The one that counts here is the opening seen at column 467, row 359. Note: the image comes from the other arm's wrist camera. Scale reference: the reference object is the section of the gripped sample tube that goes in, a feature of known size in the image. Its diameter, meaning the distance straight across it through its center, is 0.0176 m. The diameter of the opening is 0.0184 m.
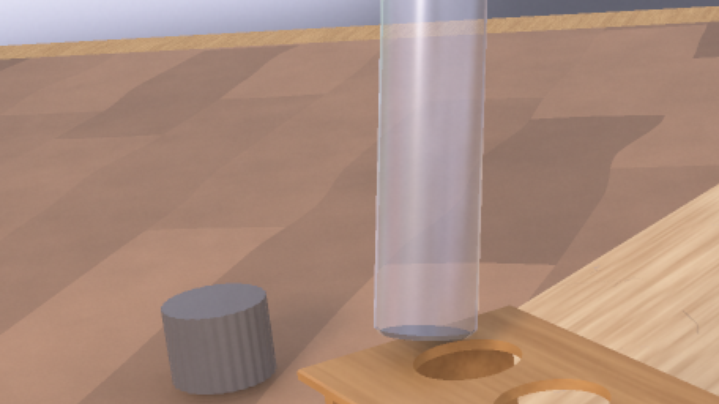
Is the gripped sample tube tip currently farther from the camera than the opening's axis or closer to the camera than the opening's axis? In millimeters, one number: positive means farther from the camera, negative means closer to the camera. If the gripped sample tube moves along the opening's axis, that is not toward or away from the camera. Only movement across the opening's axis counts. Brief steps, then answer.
Tip at (425,332), opening at (467,359)
Gap along the axis ≈ 3.3 mm
Pushed straight in, it lands at (427,350)
Its miss has a component of 12.9 px farther from the camera
Scale that way ≈ 2.12 px/mm
Offset = 12.9 / 2.12 = 6.1 mm
=> 6.1
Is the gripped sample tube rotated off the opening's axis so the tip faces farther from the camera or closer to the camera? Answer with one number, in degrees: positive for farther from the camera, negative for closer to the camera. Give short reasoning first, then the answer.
If it were straight, the gripped sample tube would be seen about 70° from end-on
It's seen about 80° from end-on
Its tail end leans 80 - 70 = 10° farther from the camera, so its tip points closer to the camera
=> -10
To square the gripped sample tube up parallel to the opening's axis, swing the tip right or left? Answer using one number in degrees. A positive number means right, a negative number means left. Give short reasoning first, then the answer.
Tip at (425,332)
50 mm back along its center line: (433,34)
If it were straight, that would be at (391,41)
The difference has a component of 42.7 px right
At about 6.13 px/mm, that's 42.7 / 6.13 = 7.0 mm
Its tail end leans asin(7.0 / 50) = 8° that way, so its tip points left
=> 8
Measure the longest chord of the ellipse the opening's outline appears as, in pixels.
109
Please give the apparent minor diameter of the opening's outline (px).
39
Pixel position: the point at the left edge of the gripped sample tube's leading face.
(378,331)
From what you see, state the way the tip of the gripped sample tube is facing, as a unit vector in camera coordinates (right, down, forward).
[-0.03, 0.99, 0.12]
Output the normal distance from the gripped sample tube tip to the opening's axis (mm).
8.9
